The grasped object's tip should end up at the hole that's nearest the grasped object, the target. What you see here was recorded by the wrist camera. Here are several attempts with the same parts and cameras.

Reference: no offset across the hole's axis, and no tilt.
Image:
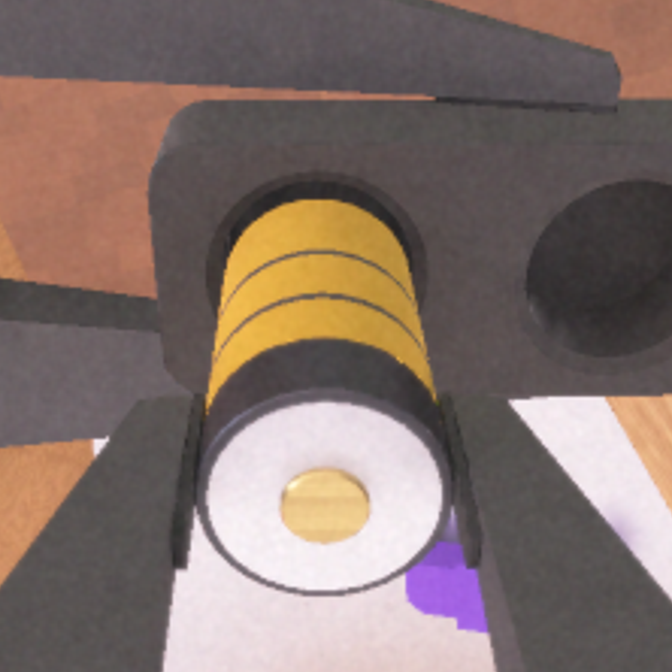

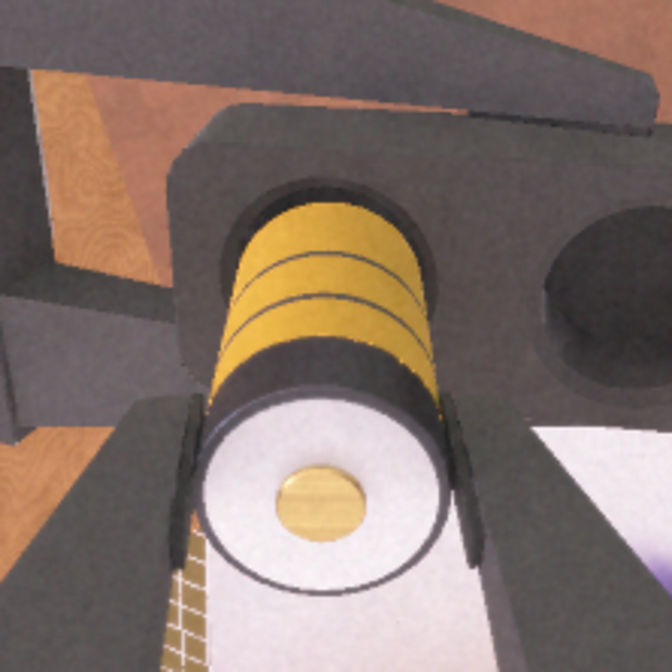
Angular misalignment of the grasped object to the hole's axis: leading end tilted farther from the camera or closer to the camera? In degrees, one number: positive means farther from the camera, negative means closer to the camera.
3
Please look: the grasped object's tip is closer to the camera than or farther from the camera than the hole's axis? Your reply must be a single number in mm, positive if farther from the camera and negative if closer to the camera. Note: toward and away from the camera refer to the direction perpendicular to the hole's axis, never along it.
-0.7

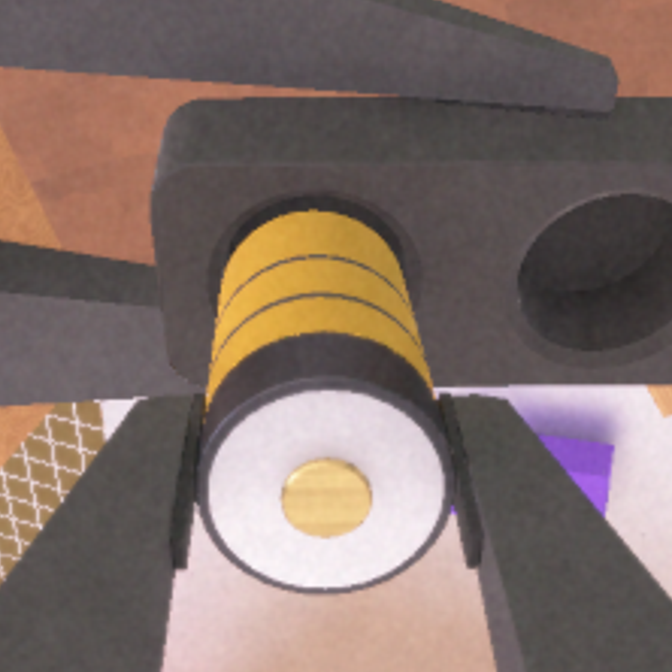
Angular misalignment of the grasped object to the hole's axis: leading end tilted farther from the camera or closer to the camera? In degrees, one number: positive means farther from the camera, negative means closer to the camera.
12
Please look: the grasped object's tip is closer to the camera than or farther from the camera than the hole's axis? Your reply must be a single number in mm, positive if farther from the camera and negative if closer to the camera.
-2.0

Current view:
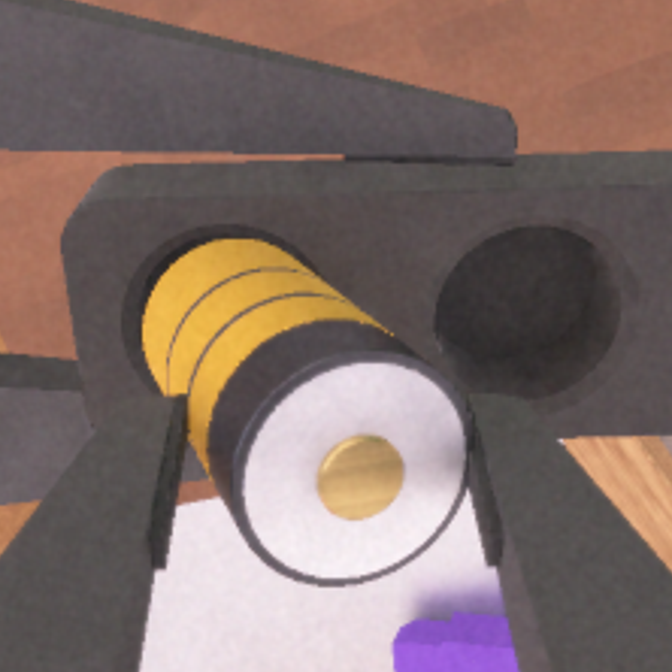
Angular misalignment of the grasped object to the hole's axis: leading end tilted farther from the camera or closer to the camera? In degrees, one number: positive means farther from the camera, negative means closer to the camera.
8
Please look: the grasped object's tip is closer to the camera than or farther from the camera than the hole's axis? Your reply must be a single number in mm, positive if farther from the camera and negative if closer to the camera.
-2.2

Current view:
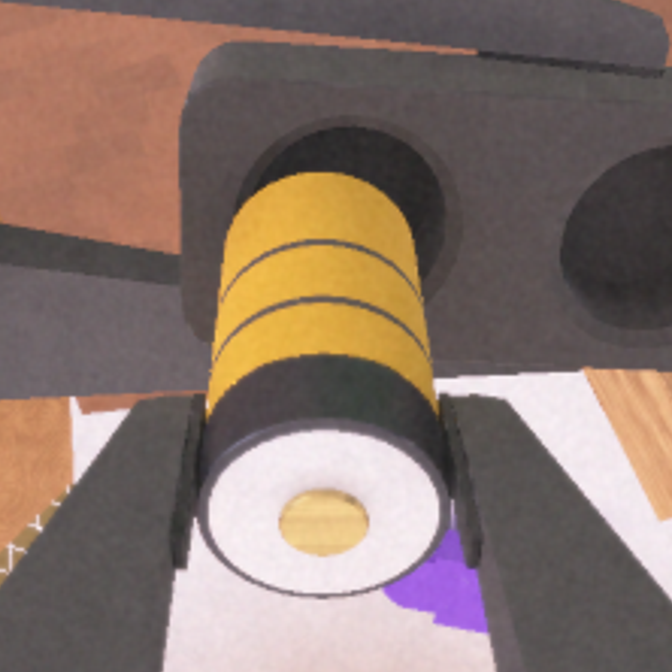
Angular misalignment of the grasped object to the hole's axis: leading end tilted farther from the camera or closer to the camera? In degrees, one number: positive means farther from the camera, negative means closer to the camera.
-8
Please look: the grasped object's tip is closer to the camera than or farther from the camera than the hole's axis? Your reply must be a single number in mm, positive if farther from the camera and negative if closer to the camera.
2.8

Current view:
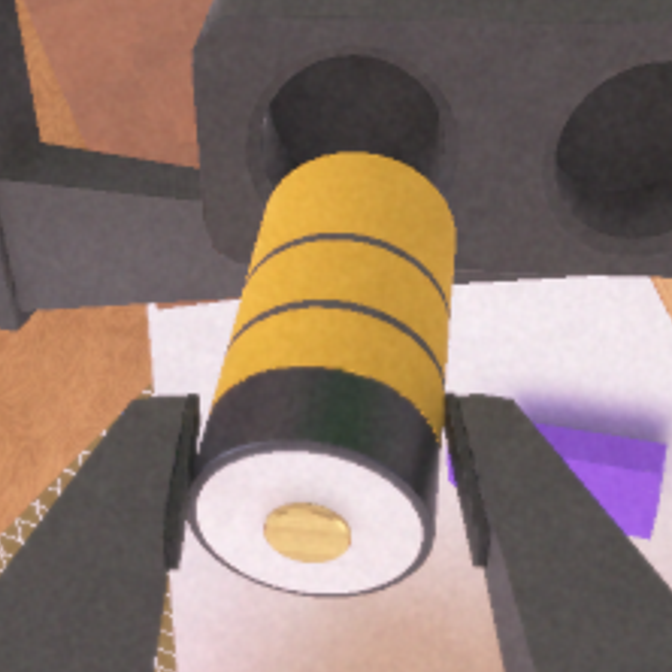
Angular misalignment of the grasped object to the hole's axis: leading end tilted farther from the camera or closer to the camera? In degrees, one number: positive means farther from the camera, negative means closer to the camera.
-8
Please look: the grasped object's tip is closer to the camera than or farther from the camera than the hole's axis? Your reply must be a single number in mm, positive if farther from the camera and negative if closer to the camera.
2.4
